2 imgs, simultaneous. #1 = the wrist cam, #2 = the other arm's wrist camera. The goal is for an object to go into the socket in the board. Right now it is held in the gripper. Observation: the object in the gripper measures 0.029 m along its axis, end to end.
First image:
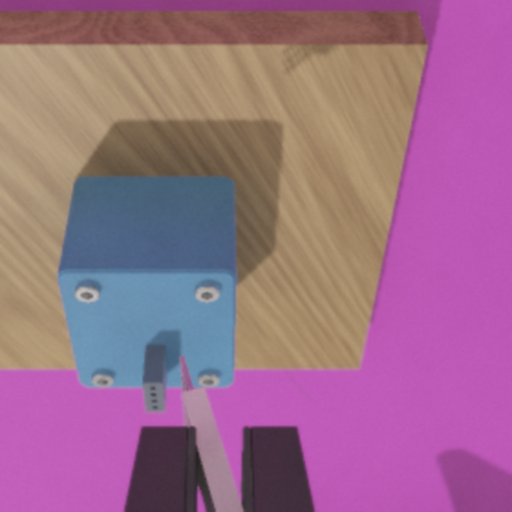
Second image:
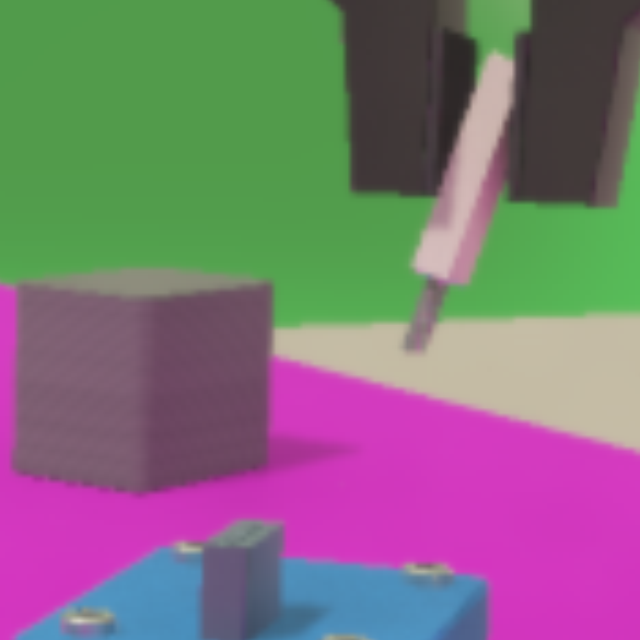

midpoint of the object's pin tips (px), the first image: [182, 372]
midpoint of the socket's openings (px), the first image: [154, 398]
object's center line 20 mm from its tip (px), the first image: [215, 484]
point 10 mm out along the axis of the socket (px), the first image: [150, 447]
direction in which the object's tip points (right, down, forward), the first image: [-0.28, -0.52, 0.81]
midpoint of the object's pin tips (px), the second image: [412, 351]
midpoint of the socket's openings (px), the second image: [244, 533]
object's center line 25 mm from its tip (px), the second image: [502, 104]
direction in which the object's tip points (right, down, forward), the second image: [-0.34, 0.94, 0.06]
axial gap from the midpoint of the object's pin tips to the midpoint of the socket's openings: 12.4 mm
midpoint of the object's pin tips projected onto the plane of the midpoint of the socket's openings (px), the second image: [407, 479]
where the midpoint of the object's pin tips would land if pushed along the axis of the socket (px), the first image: [185, 307]
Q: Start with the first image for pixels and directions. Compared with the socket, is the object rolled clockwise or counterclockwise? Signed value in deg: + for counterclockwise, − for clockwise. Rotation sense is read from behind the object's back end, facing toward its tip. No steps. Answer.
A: 0
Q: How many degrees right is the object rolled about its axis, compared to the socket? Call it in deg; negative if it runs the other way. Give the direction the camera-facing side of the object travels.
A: 0
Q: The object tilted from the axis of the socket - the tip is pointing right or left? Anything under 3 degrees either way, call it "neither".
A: left
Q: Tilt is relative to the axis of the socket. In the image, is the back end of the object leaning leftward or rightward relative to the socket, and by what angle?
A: Rightward, 15°
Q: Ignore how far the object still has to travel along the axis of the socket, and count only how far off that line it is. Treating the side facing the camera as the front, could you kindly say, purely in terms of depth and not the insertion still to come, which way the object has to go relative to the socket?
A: Toward the back
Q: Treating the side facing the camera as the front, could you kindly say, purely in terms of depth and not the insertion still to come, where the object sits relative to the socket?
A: In front of it
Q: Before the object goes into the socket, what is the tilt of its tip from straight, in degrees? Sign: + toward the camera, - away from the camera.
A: -9°
